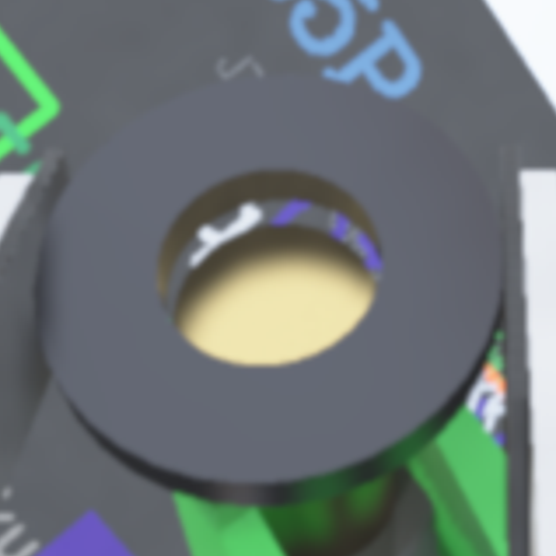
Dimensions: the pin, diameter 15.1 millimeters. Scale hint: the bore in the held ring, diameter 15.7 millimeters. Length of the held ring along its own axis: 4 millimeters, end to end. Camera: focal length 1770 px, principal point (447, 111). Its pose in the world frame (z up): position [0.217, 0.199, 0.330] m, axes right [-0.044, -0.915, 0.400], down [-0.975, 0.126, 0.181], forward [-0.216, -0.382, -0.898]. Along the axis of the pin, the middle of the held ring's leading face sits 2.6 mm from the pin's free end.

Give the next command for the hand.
It's lined up and straight, so push it straight on.
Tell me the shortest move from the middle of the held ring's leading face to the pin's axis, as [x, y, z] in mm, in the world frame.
[0.0, 0.2, -0.1]
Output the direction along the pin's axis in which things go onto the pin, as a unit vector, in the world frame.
[-0.74, -0.26, -0.62]
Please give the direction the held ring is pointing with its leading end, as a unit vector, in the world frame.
[-0.74, -0.26, -0.62]
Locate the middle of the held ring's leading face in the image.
(275, 293)
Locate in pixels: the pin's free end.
(276, 311)
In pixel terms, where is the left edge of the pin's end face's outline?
(174, 333)
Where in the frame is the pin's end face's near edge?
(295, 402)
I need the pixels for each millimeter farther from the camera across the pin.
12.0
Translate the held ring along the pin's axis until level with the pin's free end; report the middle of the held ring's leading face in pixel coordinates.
(279, 311)
